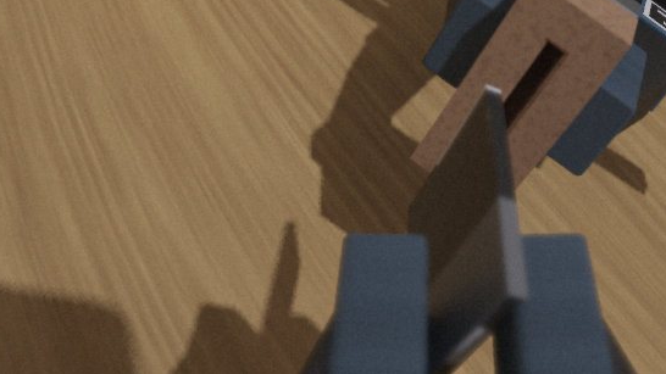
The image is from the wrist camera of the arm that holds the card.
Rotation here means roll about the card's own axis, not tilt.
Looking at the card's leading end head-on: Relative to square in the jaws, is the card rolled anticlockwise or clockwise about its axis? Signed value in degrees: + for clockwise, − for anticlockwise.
-24
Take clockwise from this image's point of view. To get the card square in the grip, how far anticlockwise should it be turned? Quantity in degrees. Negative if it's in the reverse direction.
+24
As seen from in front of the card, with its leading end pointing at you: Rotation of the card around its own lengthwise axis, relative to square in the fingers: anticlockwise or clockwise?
anticlockwise
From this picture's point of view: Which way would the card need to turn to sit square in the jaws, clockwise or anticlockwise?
anticlockwise
